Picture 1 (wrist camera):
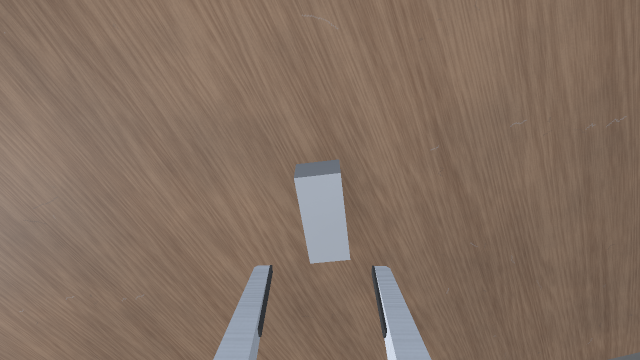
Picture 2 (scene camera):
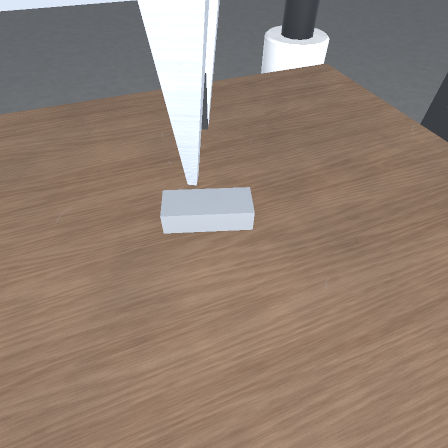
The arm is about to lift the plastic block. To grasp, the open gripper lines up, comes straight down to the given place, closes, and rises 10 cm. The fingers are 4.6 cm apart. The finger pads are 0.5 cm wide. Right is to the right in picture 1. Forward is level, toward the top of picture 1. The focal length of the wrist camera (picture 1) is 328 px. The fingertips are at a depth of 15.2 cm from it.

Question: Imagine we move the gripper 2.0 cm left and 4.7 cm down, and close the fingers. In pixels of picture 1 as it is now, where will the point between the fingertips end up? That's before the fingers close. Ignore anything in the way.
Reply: (288, 211)

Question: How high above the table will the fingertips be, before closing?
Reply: 1.0 cm

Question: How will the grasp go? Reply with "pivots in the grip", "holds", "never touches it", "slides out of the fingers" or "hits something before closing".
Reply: hits something before closing
